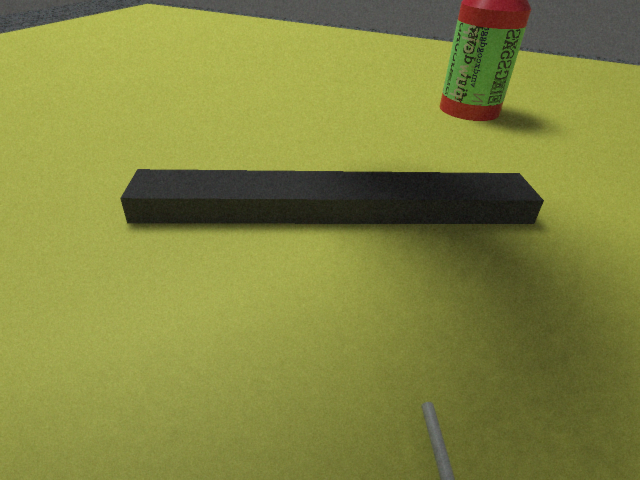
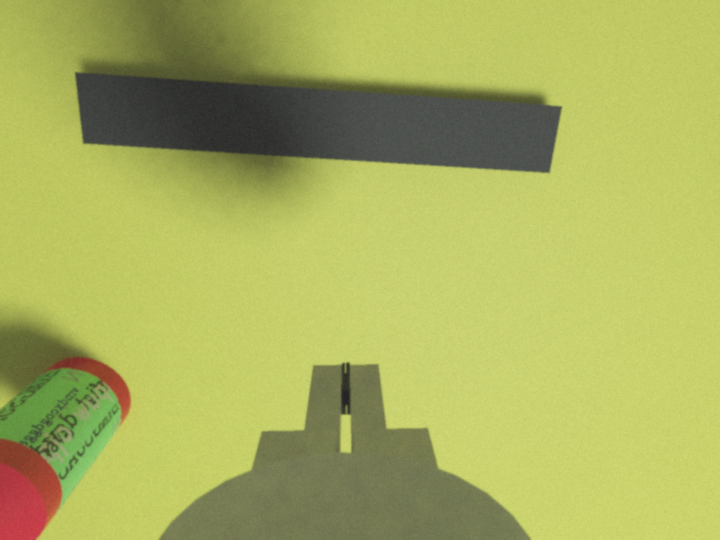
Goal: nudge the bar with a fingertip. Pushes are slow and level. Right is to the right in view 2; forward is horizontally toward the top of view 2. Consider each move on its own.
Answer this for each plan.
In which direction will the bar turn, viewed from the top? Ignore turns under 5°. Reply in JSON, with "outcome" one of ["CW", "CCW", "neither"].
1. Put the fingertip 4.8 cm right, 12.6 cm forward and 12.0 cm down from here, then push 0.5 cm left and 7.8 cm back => {"outcome": "CW"}
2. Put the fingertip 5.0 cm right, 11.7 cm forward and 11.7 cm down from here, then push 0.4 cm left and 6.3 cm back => {"outcome": "CW"}
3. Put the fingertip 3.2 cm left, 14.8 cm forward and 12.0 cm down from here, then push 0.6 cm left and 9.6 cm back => {"outcome": "CCW"}
